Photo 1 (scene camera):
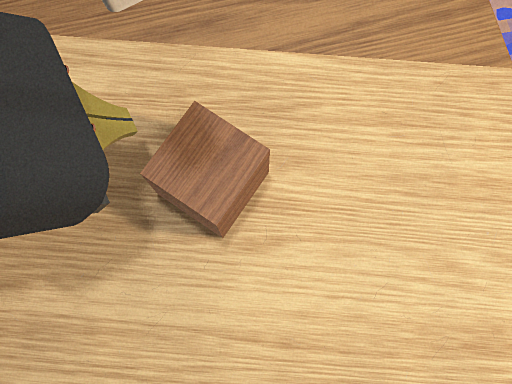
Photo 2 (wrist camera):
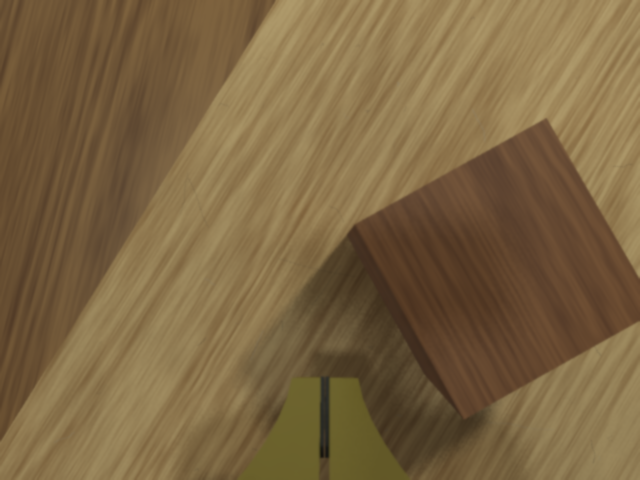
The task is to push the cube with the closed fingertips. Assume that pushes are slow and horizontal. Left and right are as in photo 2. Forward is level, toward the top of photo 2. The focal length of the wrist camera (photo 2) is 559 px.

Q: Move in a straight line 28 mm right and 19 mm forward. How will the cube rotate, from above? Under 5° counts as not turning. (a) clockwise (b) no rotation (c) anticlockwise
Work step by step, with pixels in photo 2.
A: The push goes from (324, 382) to (439, 305).
In photo 2, it goes mostly right.
The center of mass is at (475, 266). Projected to the push's height, it's at (498, 266).
The push's line passes through the center of mass.
Pushing right, through the center of mass, slides it with almost no turn.
Answer: b
